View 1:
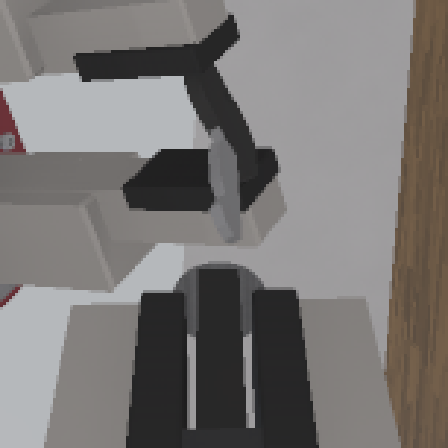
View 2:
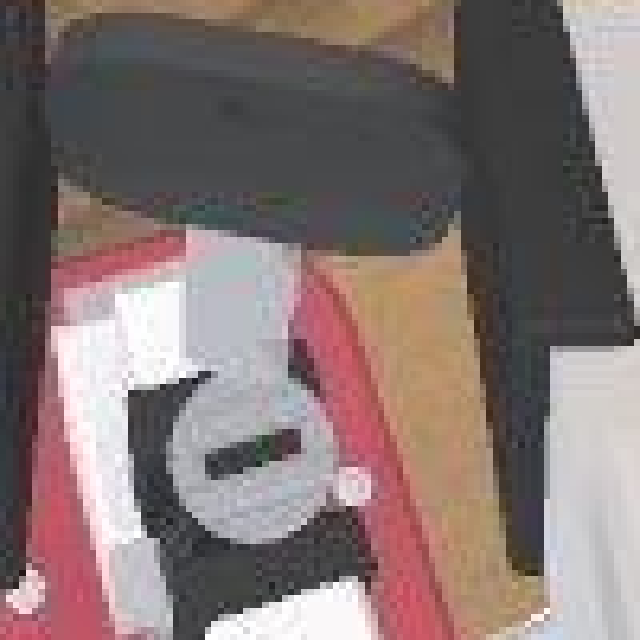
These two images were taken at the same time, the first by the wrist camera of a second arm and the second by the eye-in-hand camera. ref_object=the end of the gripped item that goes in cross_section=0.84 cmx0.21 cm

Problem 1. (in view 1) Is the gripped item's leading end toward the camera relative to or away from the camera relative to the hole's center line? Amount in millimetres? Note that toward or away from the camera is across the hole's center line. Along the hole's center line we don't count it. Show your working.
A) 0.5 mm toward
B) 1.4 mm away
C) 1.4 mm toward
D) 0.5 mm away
View 1: leading end at (225, 232), hole at (219, 303)
View 2: leading end at (238, 366), hole at (253, 453)
Let g be the gap along the axis, d the offset away from view 1's camera, and s the offset to the right in view 1
s ≈ 1.3 mm
In view 1 it looks 11.6 mm out along the axis: 0.58 g - 0.82 d + 0.01 s = 11.6
In view 2 it looks -1.8 mm across the axis (right is positive): -0.93 d - 0.38 s = -1.8
Solving: g = 22.0 mm, d = 1.4 mm
=> B

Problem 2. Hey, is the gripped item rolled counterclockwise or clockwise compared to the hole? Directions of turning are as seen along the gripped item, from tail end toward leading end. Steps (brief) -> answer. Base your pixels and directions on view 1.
Across its leading end, its midline runs from (219, 235) to (230, 229)
Matched to the hole, that would run from (219, 232) to (231, 232)
So it's rolled about 27° clockwise
=> Clockwise

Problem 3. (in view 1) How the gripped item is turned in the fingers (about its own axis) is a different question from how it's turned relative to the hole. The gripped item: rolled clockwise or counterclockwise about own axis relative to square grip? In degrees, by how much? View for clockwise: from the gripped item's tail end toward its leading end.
Clockwise, 12 degrees
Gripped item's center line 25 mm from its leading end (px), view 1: (222, 163)
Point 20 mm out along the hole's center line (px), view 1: (217, 231)
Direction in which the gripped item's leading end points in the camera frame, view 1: [0.02, 0.42, -0.91]
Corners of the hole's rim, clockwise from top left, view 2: (200, 454), (296, 425), (305, 452), (208, 482)
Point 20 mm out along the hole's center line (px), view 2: (259, 385)
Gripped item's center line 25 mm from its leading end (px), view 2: (246, 259)
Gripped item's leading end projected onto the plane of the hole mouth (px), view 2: (233, 443)
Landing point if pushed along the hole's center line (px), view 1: (228, 310)
